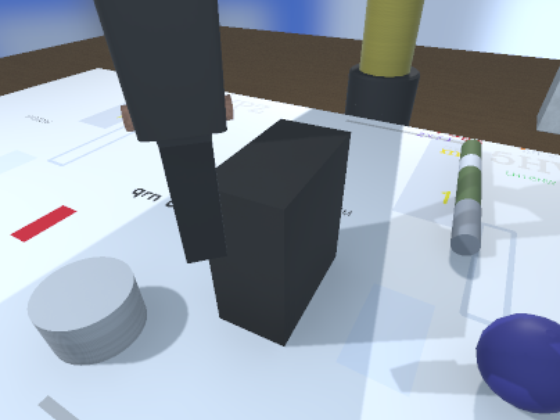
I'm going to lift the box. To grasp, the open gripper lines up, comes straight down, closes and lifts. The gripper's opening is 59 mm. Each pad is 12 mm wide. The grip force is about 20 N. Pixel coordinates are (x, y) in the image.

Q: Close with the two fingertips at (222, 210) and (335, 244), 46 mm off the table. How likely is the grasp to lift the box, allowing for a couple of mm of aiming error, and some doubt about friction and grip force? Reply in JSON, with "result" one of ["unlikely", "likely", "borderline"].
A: {"result": "likely"}
